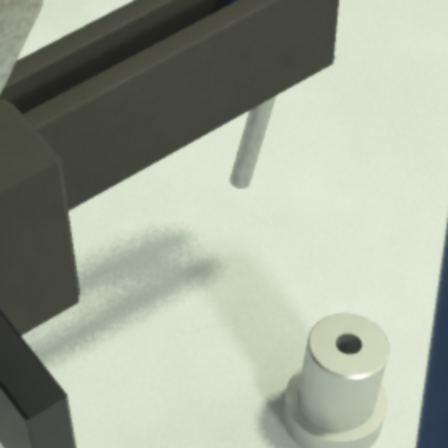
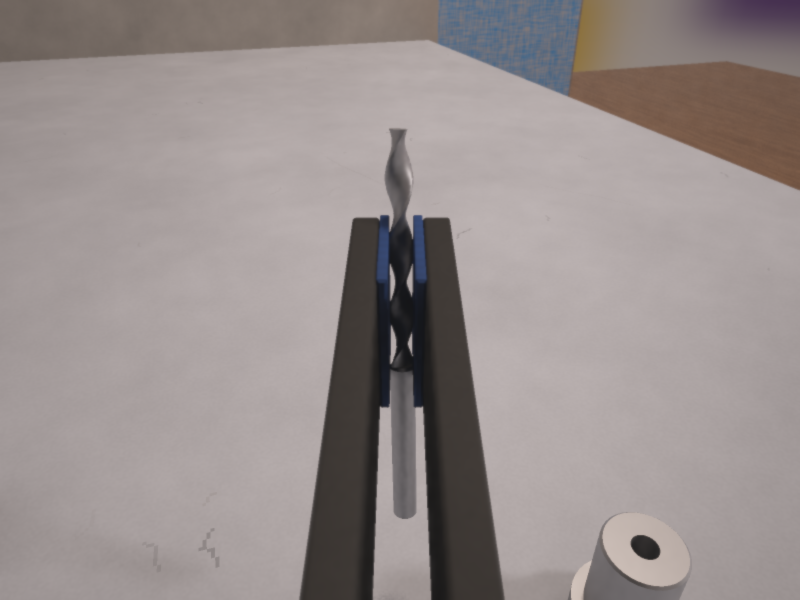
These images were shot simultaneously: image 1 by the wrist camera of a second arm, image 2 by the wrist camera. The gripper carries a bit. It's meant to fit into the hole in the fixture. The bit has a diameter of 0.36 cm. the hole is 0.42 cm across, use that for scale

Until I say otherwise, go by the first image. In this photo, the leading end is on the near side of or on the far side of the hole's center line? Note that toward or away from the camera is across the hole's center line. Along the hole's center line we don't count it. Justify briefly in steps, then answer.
The first image: leading end at (239, 183), hole at (348, 343)
The second image: leading end at (405, 512), hole at (645, 547)
Let g be the gap along the axis, d the offset away from the first image's camera, and s the offset to the right in the first image
s ≈ -21.8 mm
In the first image it looks 22.7 mm out along the axis: 0.61 g + 0.79 d + 0.06 s = 22.7
In the second image it looks -32.4 mm across the axis (right is positive): -0.98 d + 0.18 s = -32.4
Solving: g = 1.7 mm, d = 29.1 mm
So: far side
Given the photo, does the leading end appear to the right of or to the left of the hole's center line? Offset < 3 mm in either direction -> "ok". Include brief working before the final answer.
Leading end at (239, 183), hole at (348, 343)
Gap along the axis ≈ 1.8 mm
Pushed straight in, it lands at (238, 190)
Its miss has a component of 132.8 px left
Scale that way ≈ 6.09 px/mm
Offset = 132.8 / 6.09 = 21.8 mm
So: left
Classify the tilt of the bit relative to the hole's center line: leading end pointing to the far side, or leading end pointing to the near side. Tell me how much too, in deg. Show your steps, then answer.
If it were straight, the bit would be seen about 43° from end-on
It's seen about 52° from end-on
Its rear end leans 52 - 43 = 9° to the far side, so its leading end points to the near side
So: near side, 9°
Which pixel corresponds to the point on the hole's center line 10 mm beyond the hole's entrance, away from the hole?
(357, 304)
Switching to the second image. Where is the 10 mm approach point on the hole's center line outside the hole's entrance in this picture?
(661, 503)
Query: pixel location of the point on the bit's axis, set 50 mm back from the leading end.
(399, 190)
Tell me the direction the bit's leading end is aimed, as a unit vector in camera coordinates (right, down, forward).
[0.02, 0.94, 0.35]
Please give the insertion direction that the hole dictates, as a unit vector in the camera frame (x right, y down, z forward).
[0.01, 0.85, 0.53]
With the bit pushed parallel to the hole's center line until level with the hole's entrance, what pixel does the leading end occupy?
(405, 520)
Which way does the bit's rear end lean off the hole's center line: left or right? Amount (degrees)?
left, 4°
